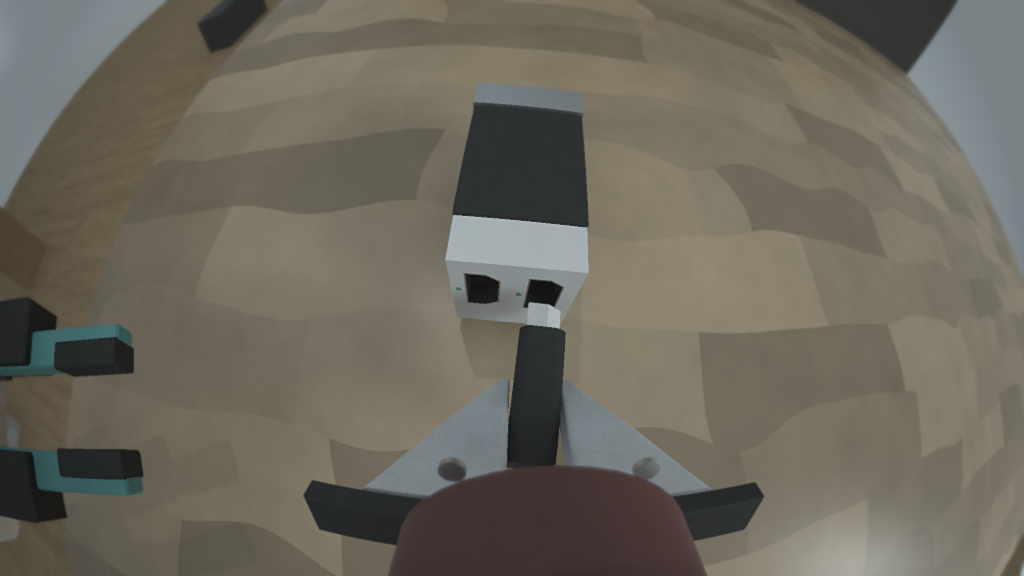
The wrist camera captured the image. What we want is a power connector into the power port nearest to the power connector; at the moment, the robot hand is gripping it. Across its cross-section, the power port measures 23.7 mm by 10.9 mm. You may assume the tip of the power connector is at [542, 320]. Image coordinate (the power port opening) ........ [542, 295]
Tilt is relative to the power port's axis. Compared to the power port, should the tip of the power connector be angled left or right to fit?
Left.

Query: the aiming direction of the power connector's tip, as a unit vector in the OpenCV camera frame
[0.11, -0.85, 0.52]

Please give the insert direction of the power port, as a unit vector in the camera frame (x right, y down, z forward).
[0.07, -0.91, 0.42]

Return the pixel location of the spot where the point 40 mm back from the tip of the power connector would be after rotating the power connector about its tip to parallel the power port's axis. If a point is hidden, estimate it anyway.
[536, 437]

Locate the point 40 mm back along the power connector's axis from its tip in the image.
[531, 435]

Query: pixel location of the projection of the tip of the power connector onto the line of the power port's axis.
[541, 315]

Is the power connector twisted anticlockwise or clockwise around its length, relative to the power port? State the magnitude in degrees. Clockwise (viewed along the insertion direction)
Anticlockwise, 3°

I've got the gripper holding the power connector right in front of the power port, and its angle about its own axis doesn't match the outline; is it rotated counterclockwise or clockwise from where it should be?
It's rotated 3° counterclockwise from where it should be.

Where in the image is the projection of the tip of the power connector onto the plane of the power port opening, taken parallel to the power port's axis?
[542, 300]

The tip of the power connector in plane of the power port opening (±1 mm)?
No

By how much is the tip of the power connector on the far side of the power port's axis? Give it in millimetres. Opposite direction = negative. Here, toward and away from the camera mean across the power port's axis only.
4

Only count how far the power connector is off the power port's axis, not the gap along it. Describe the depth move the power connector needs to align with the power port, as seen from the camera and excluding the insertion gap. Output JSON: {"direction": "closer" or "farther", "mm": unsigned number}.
{"direction": "closer", "mm": 4}

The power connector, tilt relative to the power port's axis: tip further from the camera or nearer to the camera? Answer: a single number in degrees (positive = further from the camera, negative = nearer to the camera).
7

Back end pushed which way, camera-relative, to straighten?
Away from the camera.
